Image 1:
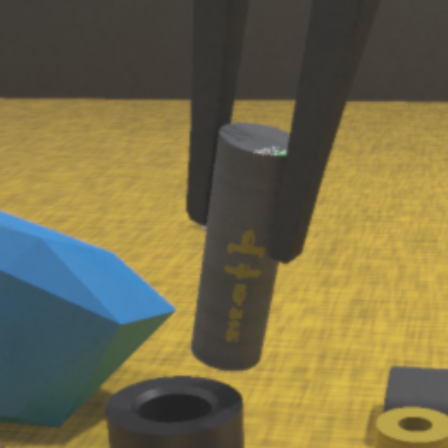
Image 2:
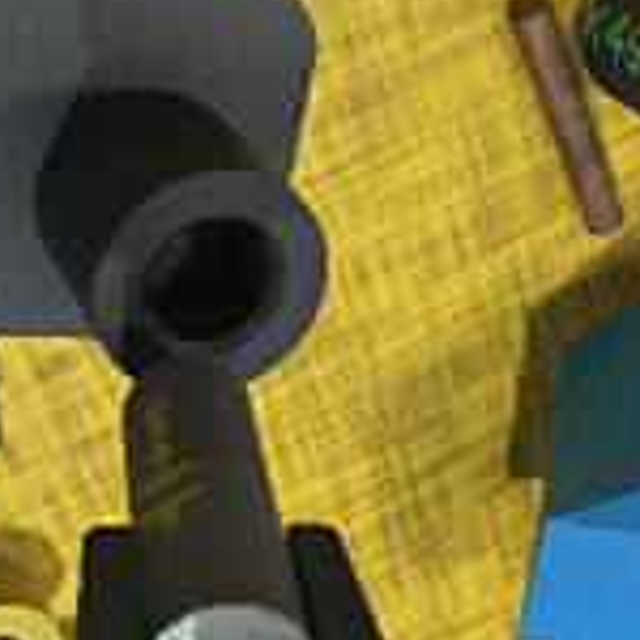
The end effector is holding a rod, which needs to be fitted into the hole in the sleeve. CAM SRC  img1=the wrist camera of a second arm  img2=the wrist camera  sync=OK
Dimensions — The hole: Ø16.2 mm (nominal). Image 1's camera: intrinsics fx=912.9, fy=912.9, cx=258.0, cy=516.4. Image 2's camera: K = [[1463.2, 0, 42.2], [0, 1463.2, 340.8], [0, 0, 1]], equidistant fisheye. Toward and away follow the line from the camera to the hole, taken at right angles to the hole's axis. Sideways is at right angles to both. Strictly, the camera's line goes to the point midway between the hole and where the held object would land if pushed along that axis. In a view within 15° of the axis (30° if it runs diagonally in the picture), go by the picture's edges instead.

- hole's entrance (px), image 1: (174, 403)
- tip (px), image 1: (225, 351)
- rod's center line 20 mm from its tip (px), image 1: (239, 267)
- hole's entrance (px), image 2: (213, 287)
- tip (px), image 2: (186, 416)
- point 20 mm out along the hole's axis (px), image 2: (276, 369)
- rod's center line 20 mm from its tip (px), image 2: (202, 512)
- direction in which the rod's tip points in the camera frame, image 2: [0.00, -0.46, 0.89]
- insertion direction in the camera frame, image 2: [-0.24, -0.47, 0.85]
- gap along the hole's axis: 9.2 mm
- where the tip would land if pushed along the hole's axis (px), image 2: (162, 378)
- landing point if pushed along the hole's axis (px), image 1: (227, 390)
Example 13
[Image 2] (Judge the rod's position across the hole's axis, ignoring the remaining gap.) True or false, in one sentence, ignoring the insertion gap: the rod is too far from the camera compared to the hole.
True, it is too far from the camera.
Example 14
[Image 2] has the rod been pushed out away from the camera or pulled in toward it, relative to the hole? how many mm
pushed out away from the camera, 6.6 mm
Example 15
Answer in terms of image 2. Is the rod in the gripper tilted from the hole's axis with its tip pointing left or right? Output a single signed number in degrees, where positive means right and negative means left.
+11
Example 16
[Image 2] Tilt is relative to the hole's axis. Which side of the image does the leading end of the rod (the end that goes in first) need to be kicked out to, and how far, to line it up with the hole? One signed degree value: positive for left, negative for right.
11°
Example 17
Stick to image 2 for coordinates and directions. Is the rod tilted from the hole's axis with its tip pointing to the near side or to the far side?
far side
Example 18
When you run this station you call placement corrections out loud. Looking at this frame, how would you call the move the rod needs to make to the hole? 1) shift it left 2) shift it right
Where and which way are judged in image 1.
1
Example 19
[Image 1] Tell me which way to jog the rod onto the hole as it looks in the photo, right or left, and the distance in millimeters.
Left, 11.9 millimeters
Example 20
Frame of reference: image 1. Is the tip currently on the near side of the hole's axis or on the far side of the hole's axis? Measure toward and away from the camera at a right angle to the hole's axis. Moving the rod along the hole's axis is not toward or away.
far side
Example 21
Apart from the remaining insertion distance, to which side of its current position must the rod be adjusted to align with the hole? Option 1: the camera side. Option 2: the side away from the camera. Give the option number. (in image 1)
1
